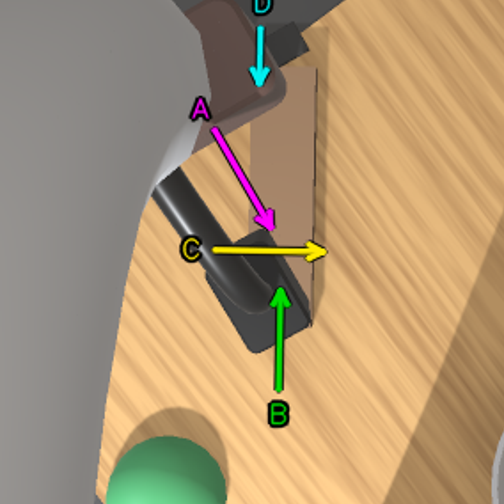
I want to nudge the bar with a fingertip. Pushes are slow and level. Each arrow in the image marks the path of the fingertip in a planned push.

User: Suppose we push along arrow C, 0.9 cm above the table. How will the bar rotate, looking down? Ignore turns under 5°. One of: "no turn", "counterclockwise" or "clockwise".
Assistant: counterclockwise
